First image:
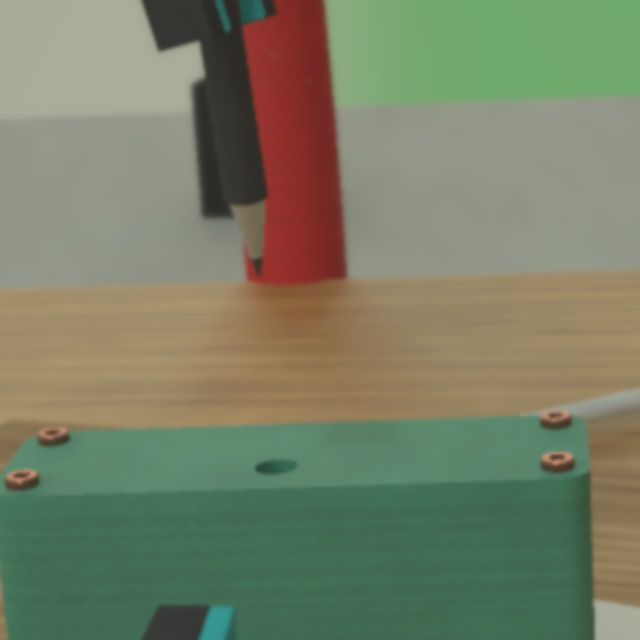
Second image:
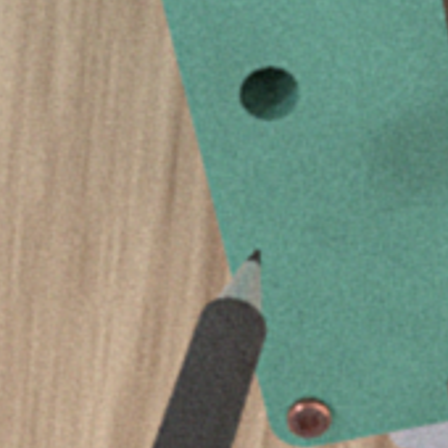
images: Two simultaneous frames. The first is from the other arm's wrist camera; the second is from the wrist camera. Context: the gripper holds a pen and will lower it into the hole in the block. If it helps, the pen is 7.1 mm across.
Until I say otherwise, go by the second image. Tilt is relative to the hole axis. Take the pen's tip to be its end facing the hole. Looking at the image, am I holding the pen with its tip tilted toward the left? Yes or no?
No

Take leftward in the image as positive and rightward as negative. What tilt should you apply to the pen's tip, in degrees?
13°

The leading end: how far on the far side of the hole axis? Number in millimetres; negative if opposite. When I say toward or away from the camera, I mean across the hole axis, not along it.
1
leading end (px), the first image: (259, 275)
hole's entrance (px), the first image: (276, 466)
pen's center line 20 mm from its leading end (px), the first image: (241, 166)
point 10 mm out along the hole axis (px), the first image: (272, 412)
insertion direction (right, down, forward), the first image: [0.05, 0.97, 0.25]
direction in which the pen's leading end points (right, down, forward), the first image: [0.09, 0.88, 0.46]
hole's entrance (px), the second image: (269, 93)
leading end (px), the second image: (257, 251)
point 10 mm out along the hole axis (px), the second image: (274, 132)
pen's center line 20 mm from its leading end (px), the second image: (222, 357)
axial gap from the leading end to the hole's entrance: 35 mm
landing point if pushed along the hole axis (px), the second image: (241, 100)
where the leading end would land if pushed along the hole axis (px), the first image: (274, 474)

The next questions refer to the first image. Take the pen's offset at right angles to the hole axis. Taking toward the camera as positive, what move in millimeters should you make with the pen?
-4 mm

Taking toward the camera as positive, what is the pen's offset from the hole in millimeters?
4 mm
